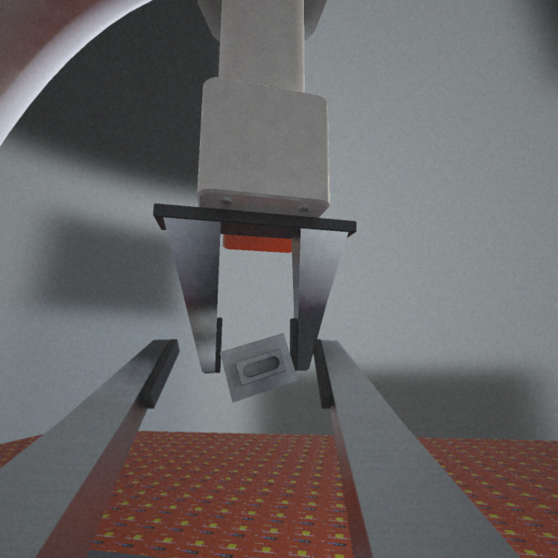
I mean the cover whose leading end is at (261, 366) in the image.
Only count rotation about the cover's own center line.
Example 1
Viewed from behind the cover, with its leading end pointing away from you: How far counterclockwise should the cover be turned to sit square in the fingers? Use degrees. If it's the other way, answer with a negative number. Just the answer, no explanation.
16
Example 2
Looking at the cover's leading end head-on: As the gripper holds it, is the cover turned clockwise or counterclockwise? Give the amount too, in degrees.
16° counterclockwise
